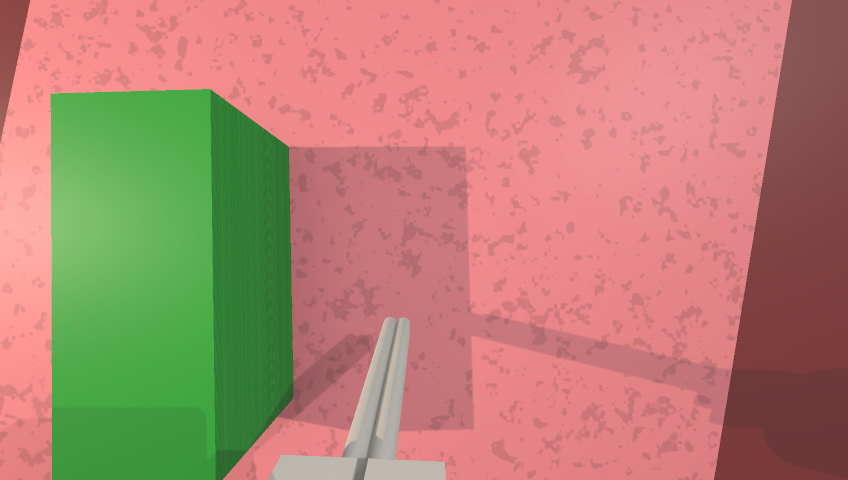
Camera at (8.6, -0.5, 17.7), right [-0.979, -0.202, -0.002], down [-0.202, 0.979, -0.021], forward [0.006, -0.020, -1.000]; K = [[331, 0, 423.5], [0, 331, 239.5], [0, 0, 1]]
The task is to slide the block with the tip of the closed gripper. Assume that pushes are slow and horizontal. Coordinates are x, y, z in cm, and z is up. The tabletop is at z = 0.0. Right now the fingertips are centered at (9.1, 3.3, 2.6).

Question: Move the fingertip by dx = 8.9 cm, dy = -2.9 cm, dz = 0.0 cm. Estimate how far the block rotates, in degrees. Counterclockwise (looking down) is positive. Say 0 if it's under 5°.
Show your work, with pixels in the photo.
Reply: The push goes from (397, 327) to (217, 225).
In the photo, it goes mostly left.
The center of mass is at (198, 278). Projected to the push's height, it's at (208, 277).
The push's line passes above the center of mass.
Pushing left, above the center of mass, turns it counterclockwise.
Answer: 20

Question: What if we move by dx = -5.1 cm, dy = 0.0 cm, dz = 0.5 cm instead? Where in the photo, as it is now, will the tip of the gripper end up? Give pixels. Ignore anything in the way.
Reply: (511, 354)

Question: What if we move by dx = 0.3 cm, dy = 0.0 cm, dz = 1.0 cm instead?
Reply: (387, 331)

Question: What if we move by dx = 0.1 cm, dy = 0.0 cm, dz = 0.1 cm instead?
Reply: (394, 327)

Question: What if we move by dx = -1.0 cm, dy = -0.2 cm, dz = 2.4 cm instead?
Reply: (419, 343)

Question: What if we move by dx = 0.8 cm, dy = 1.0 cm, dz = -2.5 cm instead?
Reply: (382, 331)

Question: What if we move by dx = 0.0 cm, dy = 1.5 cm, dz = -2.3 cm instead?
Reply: (395, 344)
